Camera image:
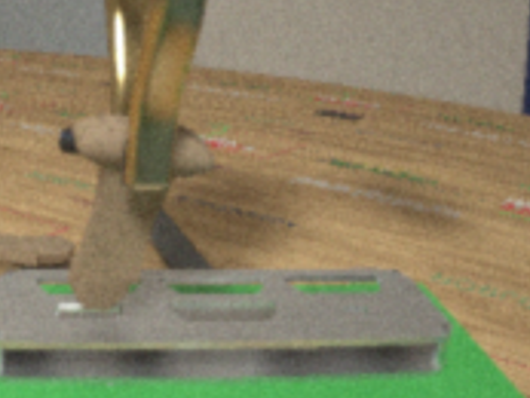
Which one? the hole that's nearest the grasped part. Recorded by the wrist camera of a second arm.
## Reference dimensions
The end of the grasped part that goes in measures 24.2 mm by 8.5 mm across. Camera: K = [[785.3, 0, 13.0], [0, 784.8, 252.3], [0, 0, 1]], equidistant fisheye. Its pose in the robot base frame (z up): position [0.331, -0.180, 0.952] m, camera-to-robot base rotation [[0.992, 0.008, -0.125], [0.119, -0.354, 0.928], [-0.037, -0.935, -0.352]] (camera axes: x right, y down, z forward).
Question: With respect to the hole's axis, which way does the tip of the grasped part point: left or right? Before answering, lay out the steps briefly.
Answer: Tip at [95, 305]
30 mm back along its center line: [116, 238]
If it were straight, that would be at [95, 227]
The difference has a component of 20.6 px right
At about 2.87 px/mm, that's 20.6 / 2.87 = 7.2 mm
Its upper end leans asin(7.2 / 30) = 14° that way, so its tip points left
So: left
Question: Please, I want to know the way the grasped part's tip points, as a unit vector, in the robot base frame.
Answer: [-0.24, 0.22, -0.94]
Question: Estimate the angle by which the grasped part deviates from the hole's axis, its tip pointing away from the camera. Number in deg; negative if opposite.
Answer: 13
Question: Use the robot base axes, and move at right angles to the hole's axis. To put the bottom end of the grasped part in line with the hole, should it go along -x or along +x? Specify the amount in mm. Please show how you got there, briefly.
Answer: Move right ≈ -2.1 mm, along [1.00, 0.03, 0.00]
Move farther from the camera ≈ 7.3 mm, along [-0.03, 1.00, 0.00]
x: -2.1 × 1.0 + 7.3 × -0.03 = -2.3 mm
So: 2.3 mm -x
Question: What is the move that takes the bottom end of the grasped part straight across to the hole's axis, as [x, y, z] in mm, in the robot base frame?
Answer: [-2.3, 7.2, 0.0]
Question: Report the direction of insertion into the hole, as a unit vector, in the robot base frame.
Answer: [0.00, 0.00, -1.00]
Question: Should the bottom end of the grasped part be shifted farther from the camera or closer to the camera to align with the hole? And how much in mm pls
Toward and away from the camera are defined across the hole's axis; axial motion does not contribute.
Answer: Unclear from this view: somewhere between 1.0 mm closer and 11.0 mm farther. A closer look or another angle would help.
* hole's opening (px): [89, 311]
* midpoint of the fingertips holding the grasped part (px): [137, 178]
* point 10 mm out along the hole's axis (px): [89, 287]
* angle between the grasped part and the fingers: 17 degrees
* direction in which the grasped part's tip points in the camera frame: [-0.18, 0.80, 0.57]
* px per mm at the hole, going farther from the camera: 1.1
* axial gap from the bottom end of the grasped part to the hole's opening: 5.8 mm
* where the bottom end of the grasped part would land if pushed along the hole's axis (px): [95, 320]
